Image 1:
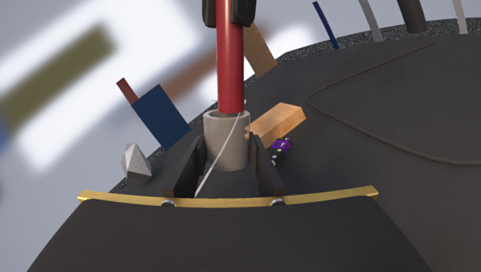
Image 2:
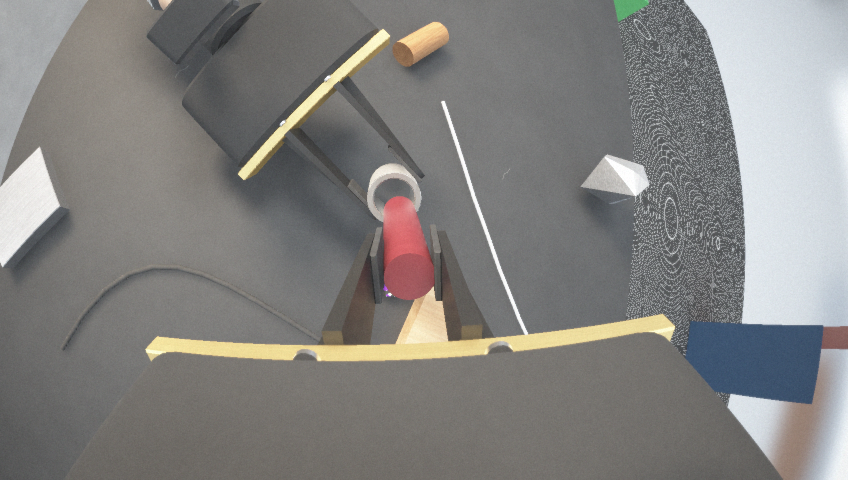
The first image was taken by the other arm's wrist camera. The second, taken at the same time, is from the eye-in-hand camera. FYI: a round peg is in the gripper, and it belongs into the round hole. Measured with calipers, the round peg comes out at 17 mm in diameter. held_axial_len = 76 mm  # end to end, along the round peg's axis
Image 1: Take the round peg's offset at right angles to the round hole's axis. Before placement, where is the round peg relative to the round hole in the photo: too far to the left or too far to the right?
It's too far to the right.

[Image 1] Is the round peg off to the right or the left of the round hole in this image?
The right

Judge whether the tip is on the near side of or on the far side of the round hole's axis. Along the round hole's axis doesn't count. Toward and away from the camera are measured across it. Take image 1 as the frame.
Far side

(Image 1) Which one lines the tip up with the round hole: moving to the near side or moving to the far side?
Near side
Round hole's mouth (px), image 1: (226, 113)
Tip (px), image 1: (231, 110)
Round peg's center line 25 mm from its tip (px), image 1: (230, 71)
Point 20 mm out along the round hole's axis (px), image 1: (225, 80)
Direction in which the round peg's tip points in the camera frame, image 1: [0.01, 0.94, 0.34]
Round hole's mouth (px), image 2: (394, 199)
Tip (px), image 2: (399, 211)
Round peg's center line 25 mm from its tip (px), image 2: (401, 227)
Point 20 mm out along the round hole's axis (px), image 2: (395, 209)
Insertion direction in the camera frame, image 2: [-0.10, -0.35, 0.93]
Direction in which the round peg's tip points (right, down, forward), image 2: [-0.10, -0.35, 0.93]
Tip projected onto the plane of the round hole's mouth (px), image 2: (399, 211)
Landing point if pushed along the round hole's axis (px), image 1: (231, 110)
